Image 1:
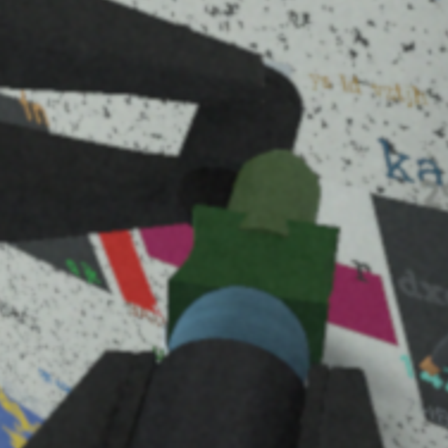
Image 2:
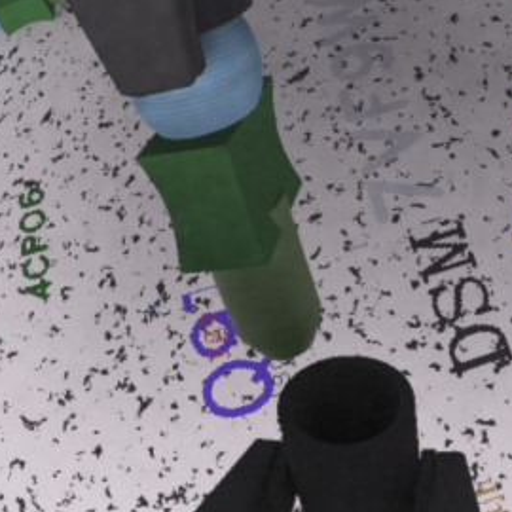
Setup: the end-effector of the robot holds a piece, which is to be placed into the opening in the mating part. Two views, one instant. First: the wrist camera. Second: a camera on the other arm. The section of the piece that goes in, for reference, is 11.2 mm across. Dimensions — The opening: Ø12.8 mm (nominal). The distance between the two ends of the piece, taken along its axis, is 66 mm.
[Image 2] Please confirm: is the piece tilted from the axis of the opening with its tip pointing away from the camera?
no

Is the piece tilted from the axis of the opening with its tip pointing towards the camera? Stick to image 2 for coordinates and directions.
yes

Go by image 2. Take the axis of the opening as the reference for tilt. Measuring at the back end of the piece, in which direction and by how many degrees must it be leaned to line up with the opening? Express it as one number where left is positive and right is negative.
-9°

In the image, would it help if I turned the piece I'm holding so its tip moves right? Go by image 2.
No

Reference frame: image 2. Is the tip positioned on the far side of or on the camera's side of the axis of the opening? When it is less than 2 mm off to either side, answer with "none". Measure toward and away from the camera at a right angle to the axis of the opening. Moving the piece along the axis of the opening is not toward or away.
far side

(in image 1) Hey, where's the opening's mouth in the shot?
(221, 200)

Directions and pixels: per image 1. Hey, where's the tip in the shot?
(283, 172)

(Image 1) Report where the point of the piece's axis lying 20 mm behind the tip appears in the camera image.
(261, 263)

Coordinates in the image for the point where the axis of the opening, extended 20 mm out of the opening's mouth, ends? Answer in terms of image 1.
(187, 306)

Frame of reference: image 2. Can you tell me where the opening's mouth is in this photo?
(345, 403)

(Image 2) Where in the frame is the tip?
(287, 341)

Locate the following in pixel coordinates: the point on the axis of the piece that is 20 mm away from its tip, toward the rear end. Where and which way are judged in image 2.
(237, 205)

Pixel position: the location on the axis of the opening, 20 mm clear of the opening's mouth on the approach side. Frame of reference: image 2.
(325, 267)

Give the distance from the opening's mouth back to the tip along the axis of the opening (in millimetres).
1

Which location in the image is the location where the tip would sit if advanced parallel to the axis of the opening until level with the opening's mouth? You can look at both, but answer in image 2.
(288, 348)

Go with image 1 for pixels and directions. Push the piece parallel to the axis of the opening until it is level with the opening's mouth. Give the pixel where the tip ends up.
(284, 166)

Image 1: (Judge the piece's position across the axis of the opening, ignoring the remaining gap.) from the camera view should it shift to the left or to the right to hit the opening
to the left

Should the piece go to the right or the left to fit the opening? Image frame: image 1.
It should go to the left.
